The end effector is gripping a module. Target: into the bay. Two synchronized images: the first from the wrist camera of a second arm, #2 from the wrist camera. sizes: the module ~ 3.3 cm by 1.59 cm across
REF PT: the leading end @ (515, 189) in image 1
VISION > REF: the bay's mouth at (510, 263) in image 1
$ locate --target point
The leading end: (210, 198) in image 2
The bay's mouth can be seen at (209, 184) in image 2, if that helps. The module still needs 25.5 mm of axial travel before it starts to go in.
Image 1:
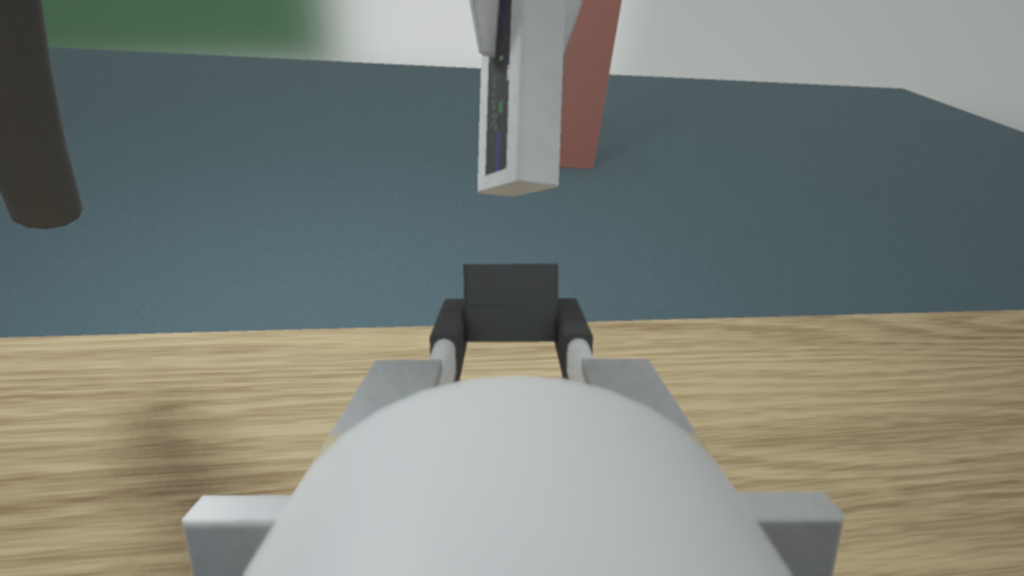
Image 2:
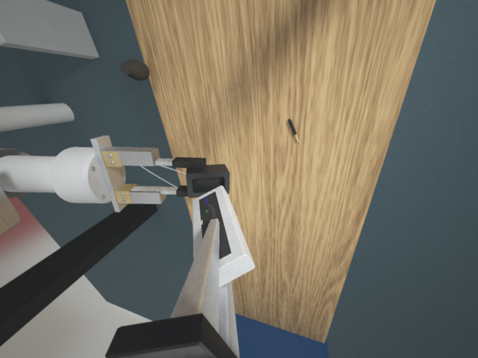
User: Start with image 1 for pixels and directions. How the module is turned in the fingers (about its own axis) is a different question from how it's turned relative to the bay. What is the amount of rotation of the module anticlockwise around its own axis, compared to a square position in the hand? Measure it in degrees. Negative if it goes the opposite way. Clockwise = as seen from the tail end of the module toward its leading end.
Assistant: 11
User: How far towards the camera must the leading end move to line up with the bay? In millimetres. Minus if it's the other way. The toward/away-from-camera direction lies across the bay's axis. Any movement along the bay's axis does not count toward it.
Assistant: -0.9
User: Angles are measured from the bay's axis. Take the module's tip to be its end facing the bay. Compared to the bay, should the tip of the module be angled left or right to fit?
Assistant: Right.
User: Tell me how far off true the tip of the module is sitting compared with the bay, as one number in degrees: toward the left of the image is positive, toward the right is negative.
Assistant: 2°
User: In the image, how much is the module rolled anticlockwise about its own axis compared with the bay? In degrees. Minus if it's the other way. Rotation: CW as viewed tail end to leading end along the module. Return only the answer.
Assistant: 27
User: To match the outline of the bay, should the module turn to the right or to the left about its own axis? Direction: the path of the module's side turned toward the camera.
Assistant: left
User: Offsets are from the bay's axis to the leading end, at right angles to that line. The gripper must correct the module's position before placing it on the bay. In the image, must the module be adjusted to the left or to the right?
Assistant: To the left
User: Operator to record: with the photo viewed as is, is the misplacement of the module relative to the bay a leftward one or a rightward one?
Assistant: Rightward
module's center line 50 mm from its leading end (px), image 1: (520, 42)
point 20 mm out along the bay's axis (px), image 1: (510, 206)
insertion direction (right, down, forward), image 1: [0.00, 1.00, 0.04]
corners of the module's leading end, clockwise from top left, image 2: (191, 200), (222, 184), (229, 196), (199, 211)
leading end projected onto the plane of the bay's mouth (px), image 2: (208, 186)
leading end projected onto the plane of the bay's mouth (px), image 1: (516, 263)
